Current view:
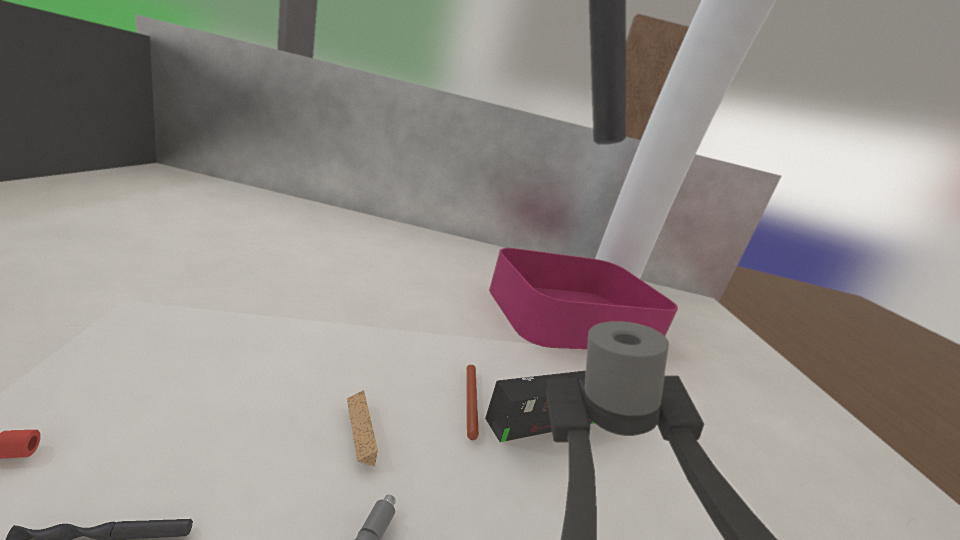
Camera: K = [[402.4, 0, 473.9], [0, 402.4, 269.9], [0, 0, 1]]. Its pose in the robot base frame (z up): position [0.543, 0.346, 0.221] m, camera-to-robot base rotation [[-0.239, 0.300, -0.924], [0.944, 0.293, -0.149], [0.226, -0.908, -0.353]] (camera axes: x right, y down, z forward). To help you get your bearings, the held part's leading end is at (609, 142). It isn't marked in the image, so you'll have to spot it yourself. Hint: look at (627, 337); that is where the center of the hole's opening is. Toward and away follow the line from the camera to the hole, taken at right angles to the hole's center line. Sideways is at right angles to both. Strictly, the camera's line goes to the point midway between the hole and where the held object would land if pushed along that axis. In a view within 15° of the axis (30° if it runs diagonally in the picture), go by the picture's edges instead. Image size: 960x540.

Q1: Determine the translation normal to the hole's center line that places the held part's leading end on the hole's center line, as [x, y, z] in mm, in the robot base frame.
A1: [-6.6, 8.2, 2.2]
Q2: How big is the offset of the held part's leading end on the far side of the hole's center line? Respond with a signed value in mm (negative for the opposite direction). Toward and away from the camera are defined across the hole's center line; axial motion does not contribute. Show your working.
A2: Leading end at (609, 142), hole at (627, 337)
Gap along the axis ≈ 47.8 mm
Pushed straight in, it lands at (593, 346)
Its miss has a component of 13.4 px toward the camera
Scale that way ≈ 1.8 px/mm
Offset = 13.4 / 1.8 = 7.4 mm
Answer: -7.4
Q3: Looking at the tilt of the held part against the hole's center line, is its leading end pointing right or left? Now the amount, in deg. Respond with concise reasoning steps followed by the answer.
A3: Leading end at (609, 142)
20 mm back along its center line: (607, 33)
If it were straight, that would be at (617, 34)
The difference has a component of 9.6 px left
At about 5.51 px/mm, that's 9.6 / 5.51 = 1.7 mm
Its tail end leans asin(1.7 / 20) = 5° that way, so its leading end points right
Answer: 5° right
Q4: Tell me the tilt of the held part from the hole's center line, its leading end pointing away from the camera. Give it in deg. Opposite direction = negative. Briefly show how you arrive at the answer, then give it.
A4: If it were straight, the held part would be seen about 90° from end-on
It's seen about 82° from end-on
Its tail end leans 90 - 82 = 8° toward the camera, so its leading end points away from the camera
Answer: 8
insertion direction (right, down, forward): [0.02, 0.95, 0.30]
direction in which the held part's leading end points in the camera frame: [0.15, 0.91, 0.40]
